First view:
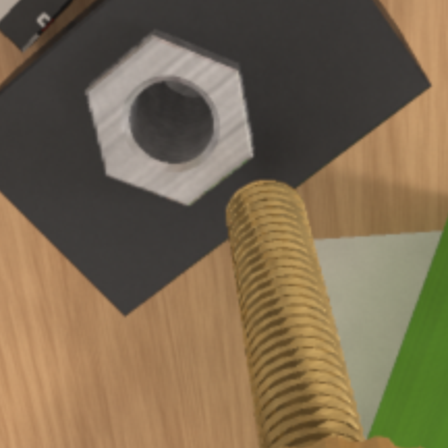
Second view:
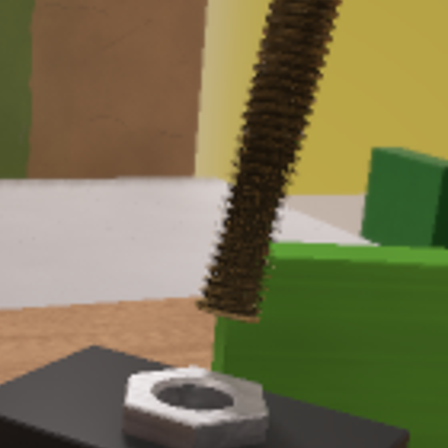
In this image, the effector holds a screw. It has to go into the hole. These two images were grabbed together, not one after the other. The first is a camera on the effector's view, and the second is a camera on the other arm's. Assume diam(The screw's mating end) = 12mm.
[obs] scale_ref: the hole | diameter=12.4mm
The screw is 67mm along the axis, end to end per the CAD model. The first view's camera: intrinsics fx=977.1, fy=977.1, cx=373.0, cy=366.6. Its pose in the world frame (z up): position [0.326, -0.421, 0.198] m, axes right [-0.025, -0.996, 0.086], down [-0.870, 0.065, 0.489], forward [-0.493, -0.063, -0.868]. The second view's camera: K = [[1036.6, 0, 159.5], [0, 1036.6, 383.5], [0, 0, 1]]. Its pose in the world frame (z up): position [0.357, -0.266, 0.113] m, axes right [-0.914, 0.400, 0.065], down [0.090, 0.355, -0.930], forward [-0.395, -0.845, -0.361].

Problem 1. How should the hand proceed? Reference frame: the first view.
Tilt the screw's tail end 9 degrees left and 12 degrees to the near side, pivoting on its tip. Move the screw 16 mm left and 8 mm to the near side. Then push it straight in.
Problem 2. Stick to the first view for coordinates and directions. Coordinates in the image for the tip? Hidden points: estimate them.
(265, 212)
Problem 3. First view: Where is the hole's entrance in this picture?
(171, 125)
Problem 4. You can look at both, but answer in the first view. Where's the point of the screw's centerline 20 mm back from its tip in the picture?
(282, 297)
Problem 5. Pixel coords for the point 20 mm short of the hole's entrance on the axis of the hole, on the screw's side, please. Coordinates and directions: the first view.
(156, 167)
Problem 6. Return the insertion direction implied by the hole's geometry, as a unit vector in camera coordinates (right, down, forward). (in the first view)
[-0.09, -0.49, 0.87]
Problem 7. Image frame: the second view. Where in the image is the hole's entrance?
(195, 393)
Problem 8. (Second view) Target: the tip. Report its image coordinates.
(226, 315)
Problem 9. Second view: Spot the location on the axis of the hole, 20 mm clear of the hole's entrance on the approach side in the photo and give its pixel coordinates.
(205, 271)
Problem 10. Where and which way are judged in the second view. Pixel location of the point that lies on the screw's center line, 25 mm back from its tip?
(263, 170)
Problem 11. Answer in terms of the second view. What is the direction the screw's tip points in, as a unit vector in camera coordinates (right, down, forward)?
[-0.23, 0.96, 0.17]
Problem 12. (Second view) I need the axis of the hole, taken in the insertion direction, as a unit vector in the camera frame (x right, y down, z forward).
[-0.06, 0.93, 0.36]
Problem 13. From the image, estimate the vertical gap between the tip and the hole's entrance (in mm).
8
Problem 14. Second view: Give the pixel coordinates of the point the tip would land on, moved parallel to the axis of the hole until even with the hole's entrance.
(222, 359)
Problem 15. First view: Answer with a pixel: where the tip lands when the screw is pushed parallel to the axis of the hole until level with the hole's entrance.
(266, 194)
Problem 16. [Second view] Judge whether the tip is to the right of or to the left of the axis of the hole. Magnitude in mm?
4 mm right
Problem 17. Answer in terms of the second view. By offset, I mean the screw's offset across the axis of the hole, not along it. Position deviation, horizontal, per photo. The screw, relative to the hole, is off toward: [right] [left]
Right
